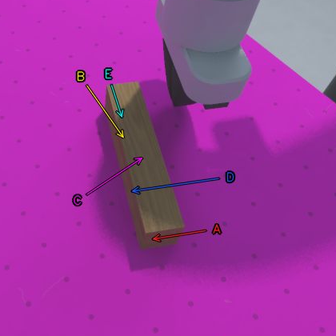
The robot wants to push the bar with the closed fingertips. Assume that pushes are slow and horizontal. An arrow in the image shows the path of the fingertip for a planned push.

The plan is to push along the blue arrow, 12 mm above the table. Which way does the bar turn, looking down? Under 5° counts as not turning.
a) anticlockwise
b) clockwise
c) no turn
b
